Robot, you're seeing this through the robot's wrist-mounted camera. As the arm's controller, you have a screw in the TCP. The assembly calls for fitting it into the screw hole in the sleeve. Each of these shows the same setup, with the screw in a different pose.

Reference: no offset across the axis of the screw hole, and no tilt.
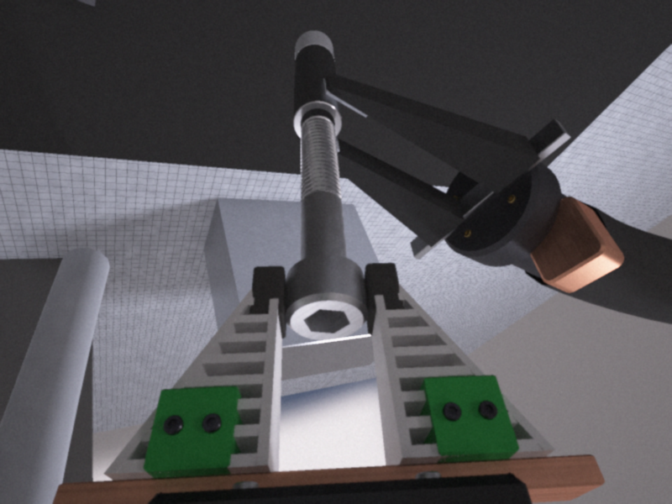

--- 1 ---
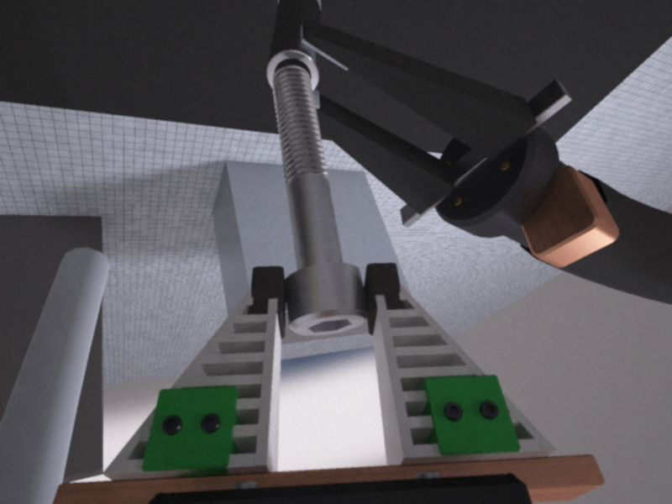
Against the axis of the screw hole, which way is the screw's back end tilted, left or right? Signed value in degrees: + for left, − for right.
-11
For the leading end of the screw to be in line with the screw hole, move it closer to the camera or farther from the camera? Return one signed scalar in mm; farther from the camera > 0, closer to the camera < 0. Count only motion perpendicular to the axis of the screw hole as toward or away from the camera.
6
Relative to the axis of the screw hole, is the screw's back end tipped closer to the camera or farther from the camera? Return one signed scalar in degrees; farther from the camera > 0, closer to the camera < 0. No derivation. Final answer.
11
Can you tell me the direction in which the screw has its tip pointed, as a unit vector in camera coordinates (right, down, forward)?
[-0.16, -0.90, 0.40]

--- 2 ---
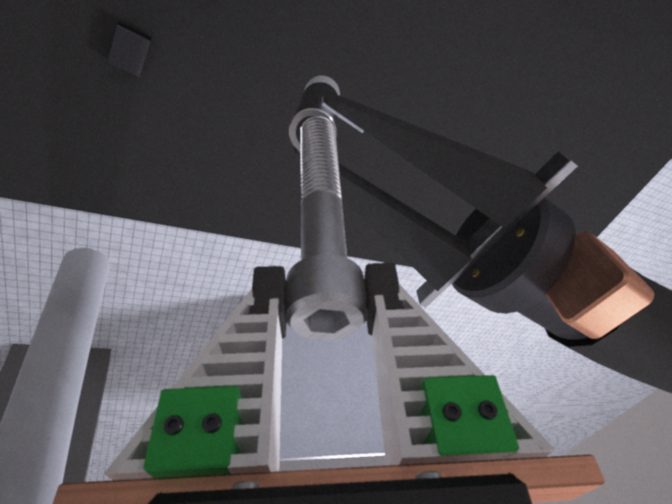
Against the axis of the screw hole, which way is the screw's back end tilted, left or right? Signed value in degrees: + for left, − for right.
-8
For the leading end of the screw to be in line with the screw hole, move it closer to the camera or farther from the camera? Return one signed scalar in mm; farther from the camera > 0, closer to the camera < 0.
3
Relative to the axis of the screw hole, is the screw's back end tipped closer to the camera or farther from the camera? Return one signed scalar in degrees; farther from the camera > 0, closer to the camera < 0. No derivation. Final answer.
14
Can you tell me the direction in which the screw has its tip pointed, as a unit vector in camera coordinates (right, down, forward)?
[-0.06, -0.75, 0.66]

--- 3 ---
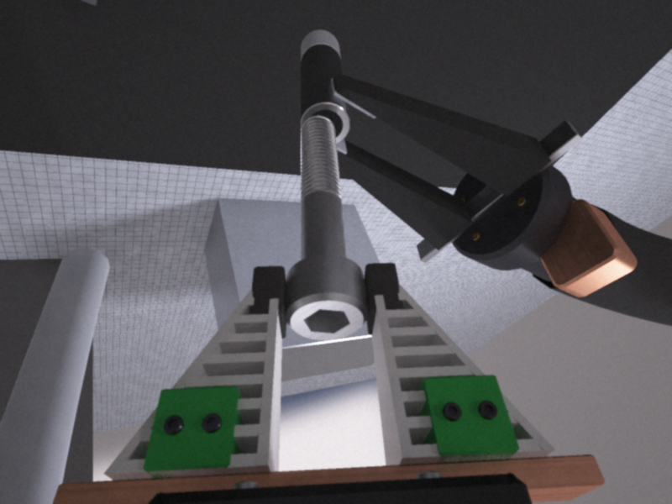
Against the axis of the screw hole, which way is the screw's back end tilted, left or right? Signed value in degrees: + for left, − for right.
0
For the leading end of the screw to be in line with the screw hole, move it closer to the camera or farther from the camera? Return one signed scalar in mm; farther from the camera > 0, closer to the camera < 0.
-2
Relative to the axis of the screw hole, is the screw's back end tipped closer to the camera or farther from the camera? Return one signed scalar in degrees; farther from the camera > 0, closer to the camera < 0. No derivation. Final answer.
0
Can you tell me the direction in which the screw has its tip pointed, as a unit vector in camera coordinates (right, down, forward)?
[-0.06, -0.75, 0.66]

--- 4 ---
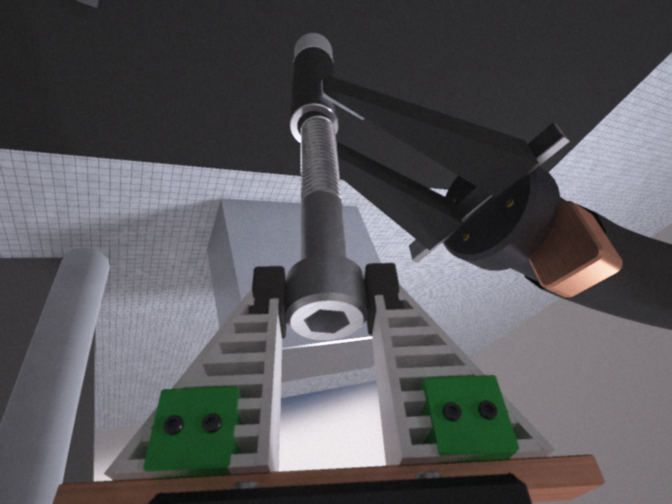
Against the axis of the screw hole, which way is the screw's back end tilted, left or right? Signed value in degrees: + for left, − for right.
-1
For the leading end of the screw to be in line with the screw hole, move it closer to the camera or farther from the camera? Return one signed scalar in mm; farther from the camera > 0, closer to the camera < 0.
1
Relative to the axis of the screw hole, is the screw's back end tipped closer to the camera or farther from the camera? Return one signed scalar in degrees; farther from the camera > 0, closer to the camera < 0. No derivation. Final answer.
0
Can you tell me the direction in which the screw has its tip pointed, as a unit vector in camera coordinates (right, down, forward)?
[-0.06, -0.75, 0.66]

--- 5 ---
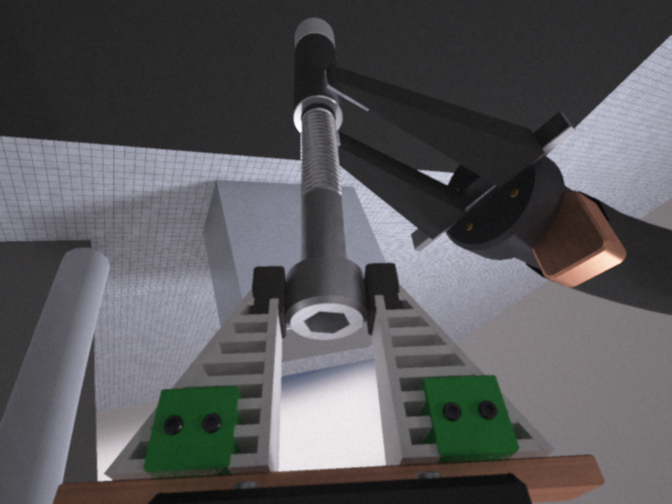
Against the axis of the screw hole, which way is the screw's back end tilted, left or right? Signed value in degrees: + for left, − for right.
0
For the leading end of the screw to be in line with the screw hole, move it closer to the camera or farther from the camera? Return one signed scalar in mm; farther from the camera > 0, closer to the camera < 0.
0
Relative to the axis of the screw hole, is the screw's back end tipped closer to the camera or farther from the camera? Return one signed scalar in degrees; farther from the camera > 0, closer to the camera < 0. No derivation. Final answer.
0
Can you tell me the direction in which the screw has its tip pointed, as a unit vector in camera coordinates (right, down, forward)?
[-0.05, -0.78, 0.63]

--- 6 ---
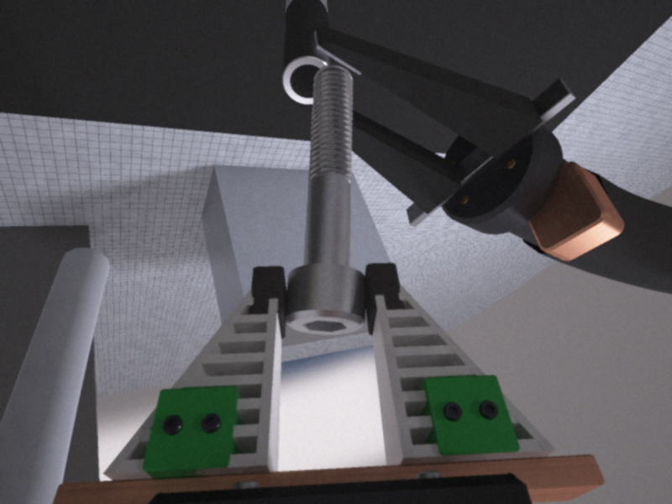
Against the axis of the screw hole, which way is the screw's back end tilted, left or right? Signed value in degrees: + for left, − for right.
5
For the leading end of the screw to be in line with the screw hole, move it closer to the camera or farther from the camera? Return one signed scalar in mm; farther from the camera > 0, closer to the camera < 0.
8
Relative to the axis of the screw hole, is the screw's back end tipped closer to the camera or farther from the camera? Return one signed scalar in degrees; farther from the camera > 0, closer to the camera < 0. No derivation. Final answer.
13
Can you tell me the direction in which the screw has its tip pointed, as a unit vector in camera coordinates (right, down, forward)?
[0.02, -0.91, 0.42]

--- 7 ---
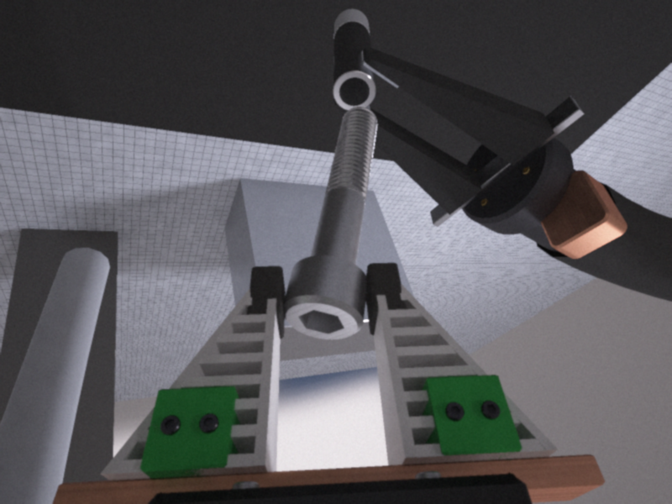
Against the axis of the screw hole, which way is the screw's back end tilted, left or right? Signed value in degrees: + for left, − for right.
8
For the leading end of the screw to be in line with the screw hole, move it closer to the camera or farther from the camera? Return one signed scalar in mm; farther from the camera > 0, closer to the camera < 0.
9
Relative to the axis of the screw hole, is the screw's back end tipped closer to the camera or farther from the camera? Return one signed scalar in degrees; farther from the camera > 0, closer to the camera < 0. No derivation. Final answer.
1
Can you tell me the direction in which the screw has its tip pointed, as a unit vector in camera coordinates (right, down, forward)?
[0.15, -0.78, 0.61]
